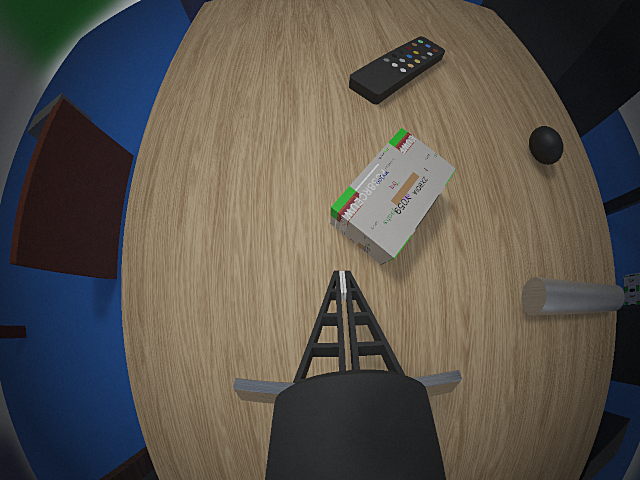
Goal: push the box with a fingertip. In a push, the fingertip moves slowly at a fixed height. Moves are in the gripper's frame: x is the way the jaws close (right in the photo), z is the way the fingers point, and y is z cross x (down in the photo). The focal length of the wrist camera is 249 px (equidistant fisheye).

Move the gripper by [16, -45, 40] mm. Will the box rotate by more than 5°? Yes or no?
Yes

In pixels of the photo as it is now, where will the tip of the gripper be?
[361, 192]

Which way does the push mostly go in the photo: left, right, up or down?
up

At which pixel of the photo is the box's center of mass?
[392, 196]

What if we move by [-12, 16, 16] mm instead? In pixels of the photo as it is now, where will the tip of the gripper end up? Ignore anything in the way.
[324, 278]

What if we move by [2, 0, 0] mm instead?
[344, 274]
